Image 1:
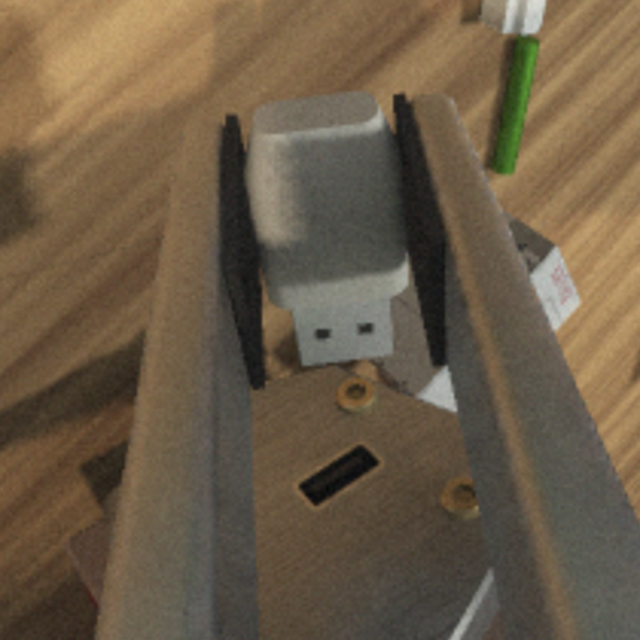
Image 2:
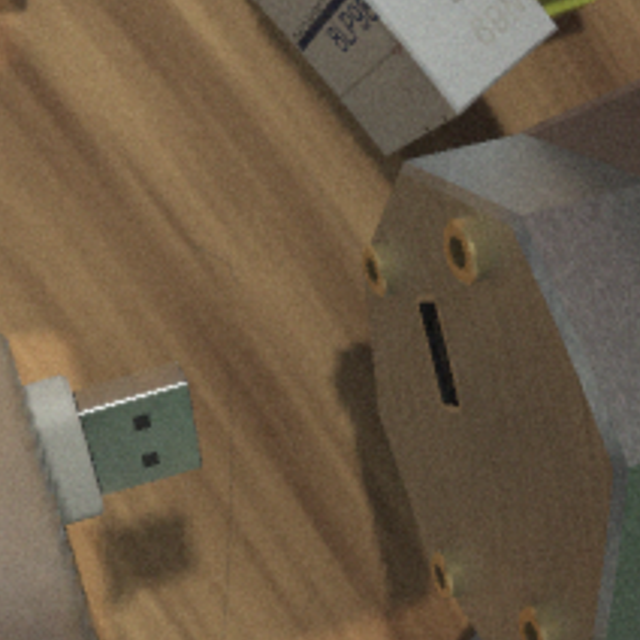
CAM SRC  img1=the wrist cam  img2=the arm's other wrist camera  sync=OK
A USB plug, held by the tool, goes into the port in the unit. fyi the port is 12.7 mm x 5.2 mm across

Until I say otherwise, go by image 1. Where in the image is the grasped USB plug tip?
(346, 348)

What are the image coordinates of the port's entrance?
(338, 474)

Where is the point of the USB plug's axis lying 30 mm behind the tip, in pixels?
(321, 161)

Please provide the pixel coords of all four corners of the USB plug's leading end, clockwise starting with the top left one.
(299, 341), (390, 330), (395, 355), (301, 367)

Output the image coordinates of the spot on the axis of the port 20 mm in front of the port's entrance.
(325, 396)

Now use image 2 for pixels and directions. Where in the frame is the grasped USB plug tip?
(191, 414)

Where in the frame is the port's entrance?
(439, 353)

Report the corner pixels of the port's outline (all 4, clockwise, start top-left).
(418, 302), (434, 300), (459, 406), (442, 403)

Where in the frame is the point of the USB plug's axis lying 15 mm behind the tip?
(60, 452)

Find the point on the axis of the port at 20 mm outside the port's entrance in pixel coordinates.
(289, 398)

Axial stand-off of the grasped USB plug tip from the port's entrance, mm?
32.2 mm

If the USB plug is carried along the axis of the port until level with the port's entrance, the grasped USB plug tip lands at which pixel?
(449, 338)

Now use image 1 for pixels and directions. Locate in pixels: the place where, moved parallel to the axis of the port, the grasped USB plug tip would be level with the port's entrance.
(364, 485)

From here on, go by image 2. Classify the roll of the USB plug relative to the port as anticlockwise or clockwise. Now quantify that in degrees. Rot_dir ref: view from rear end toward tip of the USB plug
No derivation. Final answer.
clockwise, 32 degrees

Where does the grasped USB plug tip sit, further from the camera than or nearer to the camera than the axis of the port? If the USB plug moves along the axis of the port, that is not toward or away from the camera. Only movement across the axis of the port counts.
nearer

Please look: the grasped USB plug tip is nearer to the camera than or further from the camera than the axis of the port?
nearer

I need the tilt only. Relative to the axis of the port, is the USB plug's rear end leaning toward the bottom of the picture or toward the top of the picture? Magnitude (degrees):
0 degrees

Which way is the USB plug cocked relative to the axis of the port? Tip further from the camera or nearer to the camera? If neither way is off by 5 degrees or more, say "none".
none
